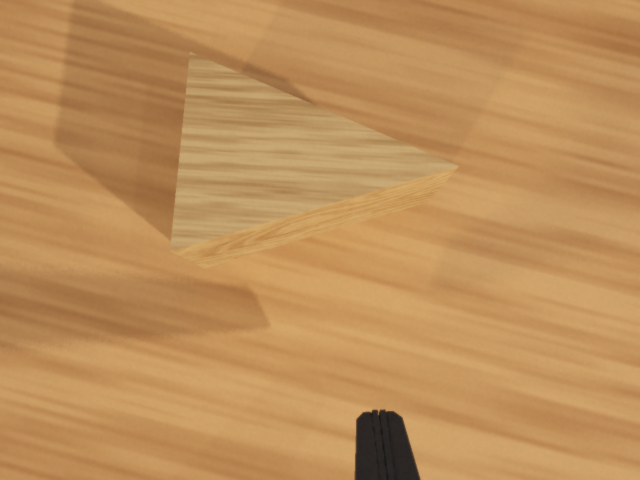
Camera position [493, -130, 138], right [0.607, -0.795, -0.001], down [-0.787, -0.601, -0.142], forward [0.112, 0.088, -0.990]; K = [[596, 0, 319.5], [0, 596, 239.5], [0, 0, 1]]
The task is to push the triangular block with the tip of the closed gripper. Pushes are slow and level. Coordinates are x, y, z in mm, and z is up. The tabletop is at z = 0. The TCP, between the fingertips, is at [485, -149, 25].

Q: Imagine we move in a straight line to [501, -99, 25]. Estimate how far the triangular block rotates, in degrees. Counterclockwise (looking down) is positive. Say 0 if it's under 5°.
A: -26
